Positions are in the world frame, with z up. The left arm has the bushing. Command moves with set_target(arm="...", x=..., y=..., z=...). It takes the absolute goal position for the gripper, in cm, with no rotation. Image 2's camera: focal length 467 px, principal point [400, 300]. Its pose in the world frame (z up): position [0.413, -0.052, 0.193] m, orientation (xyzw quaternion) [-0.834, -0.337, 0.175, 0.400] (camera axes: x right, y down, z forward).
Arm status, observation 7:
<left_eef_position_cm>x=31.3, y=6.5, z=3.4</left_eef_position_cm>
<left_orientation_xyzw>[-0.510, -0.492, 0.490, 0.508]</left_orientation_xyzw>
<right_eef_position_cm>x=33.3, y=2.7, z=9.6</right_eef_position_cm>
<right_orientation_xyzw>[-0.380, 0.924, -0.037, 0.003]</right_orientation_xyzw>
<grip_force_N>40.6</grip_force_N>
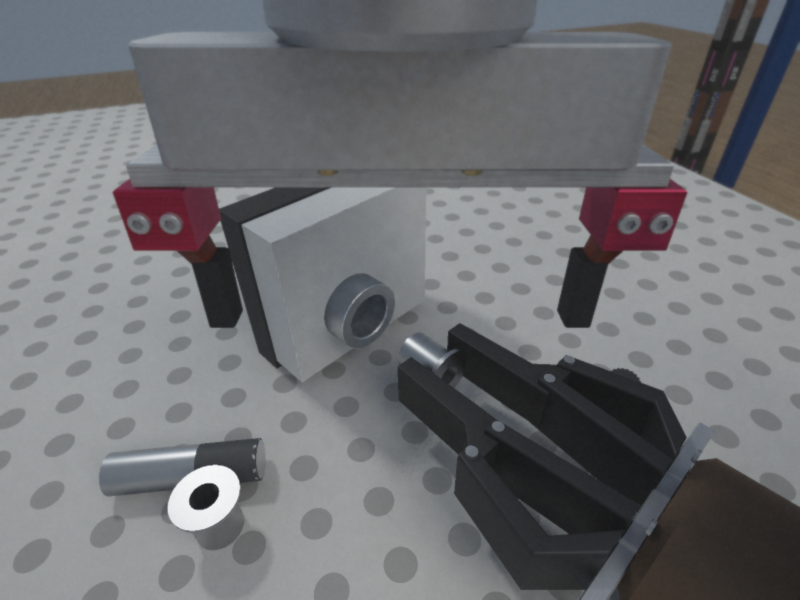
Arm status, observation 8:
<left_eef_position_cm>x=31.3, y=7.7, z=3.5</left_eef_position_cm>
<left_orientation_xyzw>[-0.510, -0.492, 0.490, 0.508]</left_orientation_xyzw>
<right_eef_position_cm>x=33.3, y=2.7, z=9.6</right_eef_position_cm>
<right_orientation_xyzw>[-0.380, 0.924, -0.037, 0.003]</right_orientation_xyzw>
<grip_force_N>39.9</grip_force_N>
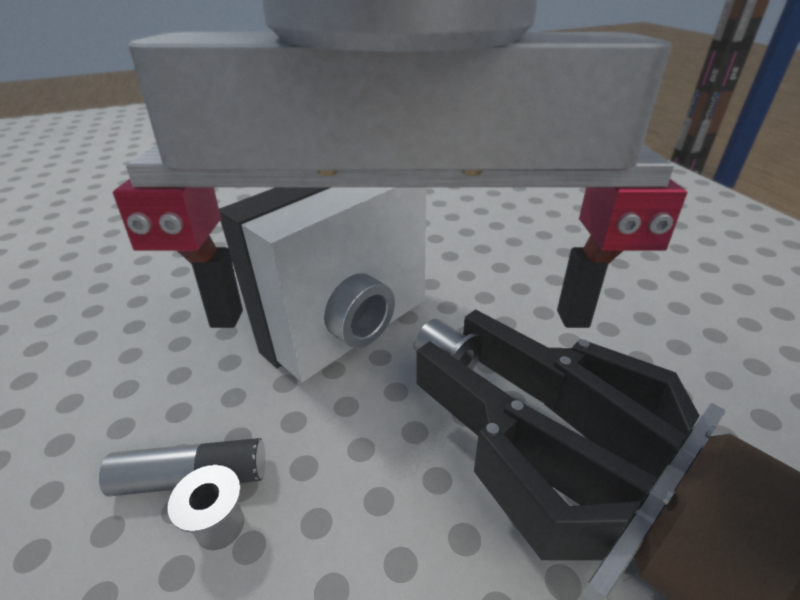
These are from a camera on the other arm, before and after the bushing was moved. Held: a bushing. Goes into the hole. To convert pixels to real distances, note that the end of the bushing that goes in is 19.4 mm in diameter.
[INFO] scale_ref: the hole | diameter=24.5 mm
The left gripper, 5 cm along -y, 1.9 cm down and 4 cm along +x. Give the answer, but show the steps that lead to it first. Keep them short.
Now at x=31.3, y=7.7, z=3.5
Move by x=4.0, y=-5.0, z=-1.9
x: 31.3 + 4.0 = 35.3
y: 7.7 - 5.0 = 2.7
z: 3.5 - 1.9 = 1.6
So: set_target(arm="left", x=35.3, y=2.7, z=1.6)
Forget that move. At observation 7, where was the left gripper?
x=31.3, y=6.5, z=3.4
